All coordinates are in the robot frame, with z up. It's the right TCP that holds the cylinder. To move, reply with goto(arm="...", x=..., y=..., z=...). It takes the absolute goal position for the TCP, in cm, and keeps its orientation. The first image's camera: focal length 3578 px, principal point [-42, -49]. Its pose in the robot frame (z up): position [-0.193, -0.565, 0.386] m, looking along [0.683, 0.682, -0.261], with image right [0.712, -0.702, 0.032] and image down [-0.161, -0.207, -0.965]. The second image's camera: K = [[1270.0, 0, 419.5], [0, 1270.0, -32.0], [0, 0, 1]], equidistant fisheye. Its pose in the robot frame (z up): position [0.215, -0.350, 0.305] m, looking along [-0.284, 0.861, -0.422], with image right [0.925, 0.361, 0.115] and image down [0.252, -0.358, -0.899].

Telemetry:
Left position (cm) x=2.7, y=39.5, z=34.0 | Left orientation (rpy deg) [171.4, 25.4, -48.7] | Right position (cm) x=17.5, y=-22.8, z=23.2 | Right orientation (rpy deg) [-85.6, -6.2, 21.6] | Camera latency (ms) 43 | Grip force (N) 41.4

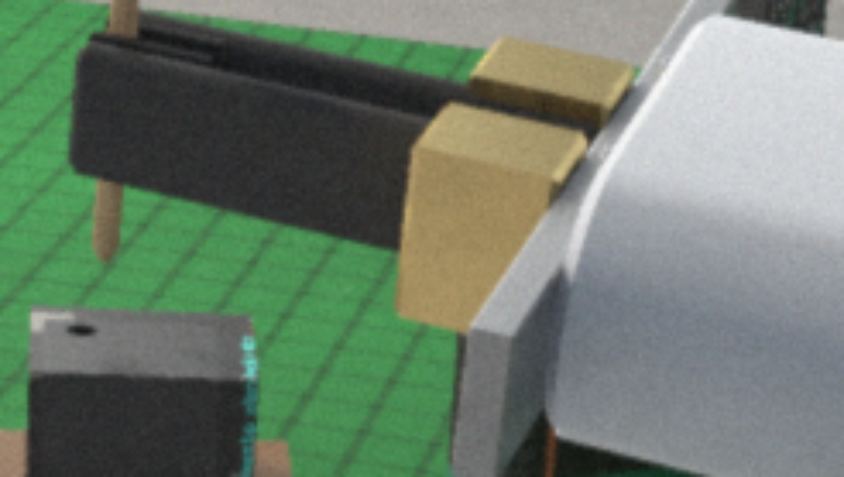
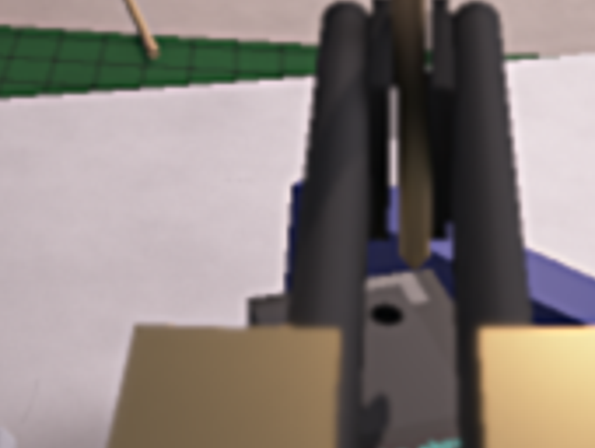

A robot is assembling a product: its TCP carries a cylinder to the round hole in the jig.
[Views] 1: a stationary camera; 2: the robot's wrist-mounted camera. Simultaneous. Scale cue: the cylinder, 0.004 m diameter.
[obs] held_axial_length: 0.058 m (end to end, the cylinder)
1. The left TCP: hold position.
goto(arm="left", x=2.7, y=39.5, z=34.0)
